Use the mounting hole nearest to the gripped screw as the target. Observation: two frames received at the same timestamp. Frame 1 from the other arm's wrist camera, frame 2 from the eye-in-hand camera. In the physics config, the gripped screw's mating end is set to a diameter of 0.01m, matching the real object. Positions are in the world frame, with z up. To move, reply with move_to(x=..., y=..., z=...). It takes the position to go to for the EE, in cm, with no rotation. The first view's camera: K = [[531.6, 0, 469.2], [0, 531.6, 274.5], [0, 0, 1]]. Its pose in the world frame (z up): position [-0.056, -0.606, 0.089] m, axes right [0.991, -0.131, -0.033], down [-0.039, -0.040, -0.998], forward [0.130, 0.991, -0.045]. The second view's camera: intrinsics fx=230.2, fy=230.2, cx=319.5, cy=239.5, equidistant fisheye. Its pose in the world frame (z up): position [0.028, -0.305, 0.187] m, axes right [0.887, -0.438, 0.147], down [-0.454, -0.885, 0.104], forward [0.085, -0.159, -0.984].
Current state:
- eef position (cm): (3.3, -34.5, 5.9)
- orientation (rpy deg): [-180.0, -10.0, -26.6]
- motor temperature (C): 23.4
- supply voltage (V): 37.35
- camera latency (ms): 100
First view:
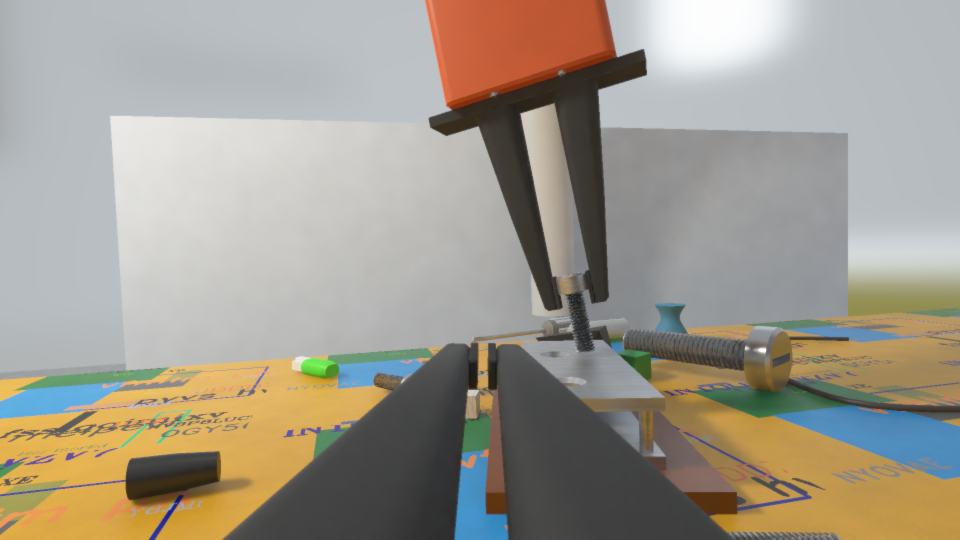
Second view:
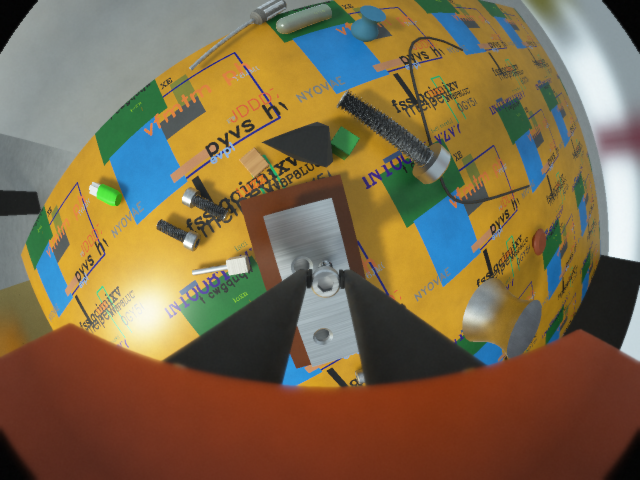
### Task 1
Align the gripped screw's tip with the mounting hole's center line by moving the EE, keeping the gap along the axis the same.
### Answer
move_to(x=1.9, y=-33.8, z=5.9)
